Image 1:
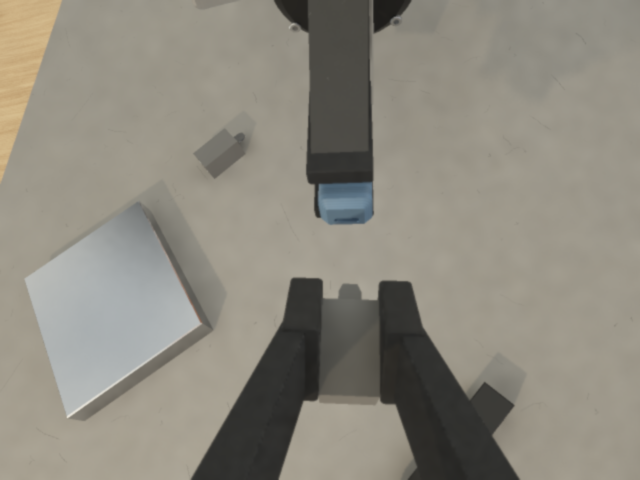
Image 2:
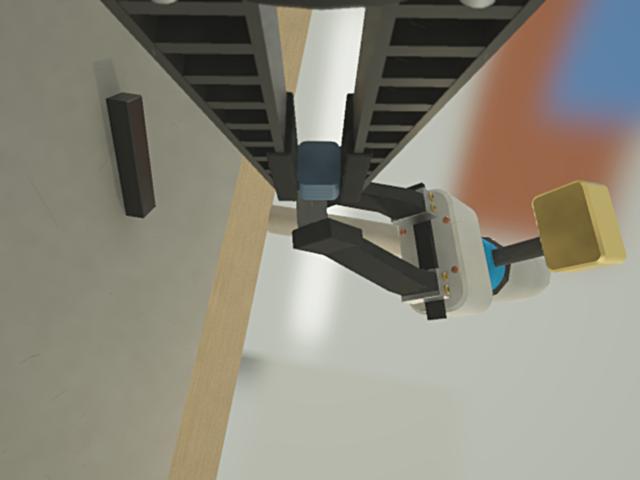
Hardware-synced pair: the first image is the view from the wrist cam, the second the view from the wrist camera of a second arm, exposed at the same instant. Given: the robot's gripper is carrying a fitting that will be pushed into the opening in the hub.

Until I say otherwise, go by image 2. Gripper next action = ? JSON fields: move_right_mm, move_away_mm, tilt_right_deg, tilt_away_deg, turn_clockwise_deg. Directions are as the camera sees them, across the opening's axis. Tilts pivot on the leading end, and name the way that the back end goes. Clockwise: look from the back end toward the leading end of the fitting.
{"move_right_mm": 1.6, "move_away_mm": -0.9, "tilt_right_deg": 0, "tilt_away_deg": 1, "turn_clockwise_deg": -5}
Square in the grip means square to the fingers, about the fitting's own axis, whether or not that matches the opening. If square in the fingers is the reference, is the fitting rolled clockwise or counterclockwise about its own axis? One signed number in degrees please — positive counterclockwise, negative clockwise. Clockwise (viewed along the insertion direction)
0.0
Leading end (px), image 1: (350, 284)
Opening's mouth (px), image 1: (347, 220)
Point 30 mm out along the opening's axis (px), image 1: (347, 311)
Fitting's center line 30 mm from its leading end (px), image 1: (348, 387)
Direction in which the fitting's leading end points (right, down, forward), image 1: [0.04, -0.89, 0.45]
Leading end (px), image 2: (311, 199)
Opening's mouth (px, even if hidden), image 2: (313, 181)
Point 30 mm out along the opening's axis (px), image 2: (315, 208)
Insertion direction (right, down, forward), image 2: [-0.01, -0.27, -0.96]
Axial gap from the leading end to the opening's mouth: 21 mm
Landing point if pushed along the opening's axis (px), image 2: (309, 179)
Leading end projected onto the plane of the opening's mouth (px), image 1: (349, 222)
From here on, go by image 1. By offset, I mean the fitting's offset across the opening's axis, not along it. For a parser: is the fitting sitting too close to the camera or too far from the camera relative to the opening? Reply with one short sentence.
It is too far from the camera.
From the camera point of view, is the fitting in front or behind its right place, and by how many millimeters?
Behind, 2 mm
